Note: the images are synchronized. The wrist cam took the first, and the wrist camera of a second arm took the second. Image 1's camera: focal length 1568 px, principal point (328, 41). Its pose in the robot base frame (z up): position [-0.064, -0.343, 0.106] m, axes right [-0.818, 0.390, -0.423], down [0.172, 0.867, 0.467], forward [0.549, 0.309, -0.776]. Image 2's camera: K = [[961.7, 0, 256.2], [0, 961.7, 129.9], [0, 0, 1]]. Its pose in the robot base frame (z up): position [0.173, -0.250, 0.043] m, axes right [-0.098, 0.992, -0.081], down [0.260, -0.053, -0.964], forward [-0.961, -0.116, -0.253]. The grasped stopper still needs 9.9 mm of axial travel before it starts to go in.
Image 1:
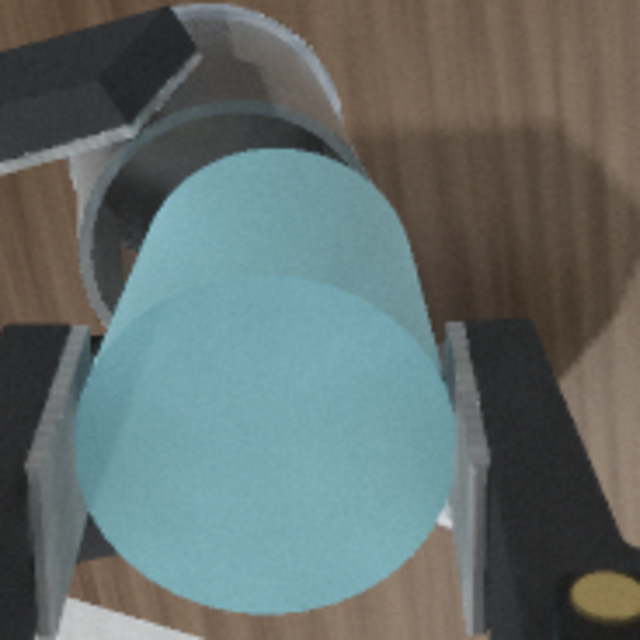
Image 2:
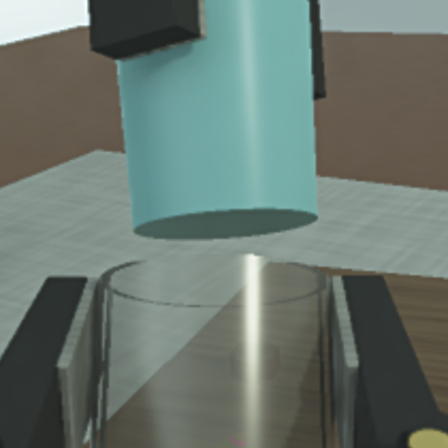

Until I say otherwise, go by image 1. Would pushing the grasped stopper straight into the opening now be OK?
Not yet. Swing the grasped stopper's rear end 9 degrees right, pivoting on its leading end. Shift the grasped stopper 4 mm left. Then slide it straight in.
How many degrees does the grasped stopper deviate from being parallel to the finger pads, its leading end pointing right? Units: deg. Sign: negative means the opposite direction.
0
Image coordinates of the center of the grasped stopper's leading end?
(277, 275)
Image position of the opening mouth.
(233, 245)
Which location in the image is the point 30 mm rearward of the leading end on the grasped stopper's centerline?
(267, 421)
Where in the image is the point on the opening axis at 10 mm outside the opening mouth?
(242, 283)
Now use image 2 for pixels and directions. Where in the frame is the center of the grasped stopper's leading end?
(225, 225)
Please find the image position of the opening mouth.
(215, 283)
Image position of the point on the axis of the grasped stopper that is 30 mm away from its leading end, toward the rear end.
(213, 42)
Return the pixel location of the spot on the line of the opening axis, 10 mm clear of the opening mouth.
(216, 218)
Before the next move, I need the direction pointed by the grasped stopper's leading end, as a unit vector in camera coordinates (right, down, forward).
[0.08, 0.97, -0.25]
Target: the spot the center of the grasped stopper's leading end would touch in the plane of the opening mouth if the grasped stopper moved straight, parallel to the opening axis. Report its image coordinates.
(225, 288)
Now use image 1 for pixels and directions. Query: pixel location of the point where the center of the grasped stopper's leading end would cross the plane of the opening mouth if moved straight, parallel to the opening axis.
(265, 239)
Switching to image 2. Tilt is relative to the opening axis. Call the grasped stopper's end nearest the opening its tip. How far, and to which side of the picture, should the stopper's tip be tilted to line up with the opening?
4° to the left
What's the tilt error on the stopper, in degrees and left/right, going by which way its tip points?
4° right
